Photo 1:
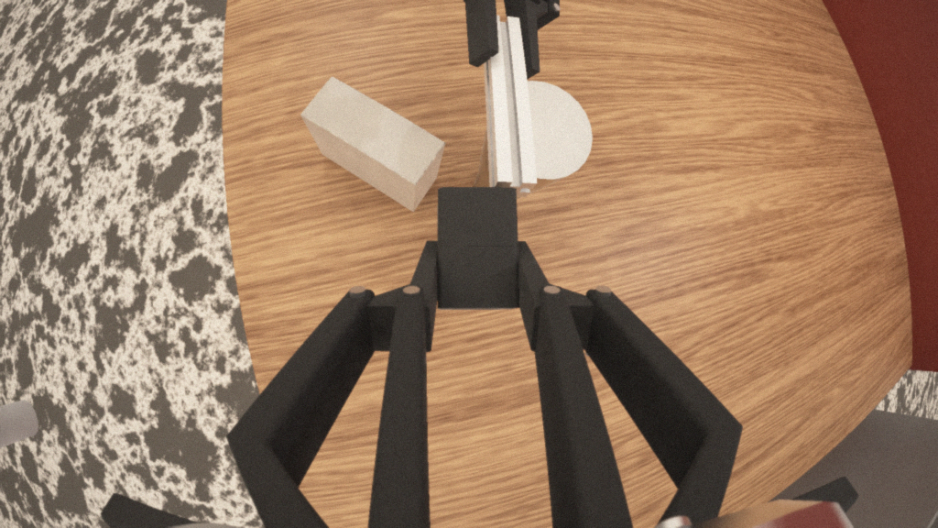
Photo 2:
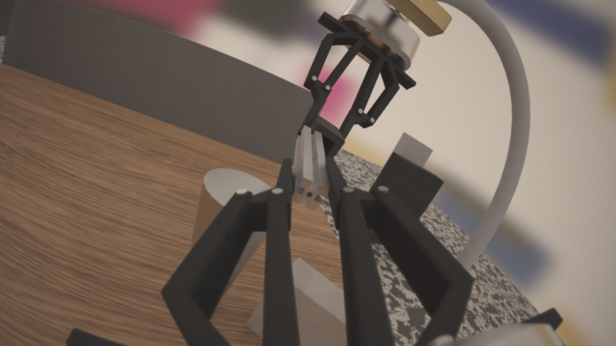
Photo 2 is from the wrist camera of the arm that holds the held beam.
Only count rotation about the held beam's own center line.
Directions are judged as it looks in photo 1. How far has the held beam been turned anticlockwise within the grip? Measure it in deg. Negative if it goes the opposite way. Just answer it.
27
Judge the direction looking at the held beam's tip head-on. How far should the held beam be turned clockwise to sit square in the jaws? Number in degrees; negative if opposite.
27
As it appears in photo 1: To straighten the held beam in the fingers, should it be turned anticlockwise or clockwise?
clockwise
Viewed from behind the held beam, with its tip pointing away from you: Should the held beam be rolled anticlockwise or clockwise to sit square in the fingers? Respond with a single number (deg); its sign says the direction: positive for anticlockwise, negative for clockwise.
27
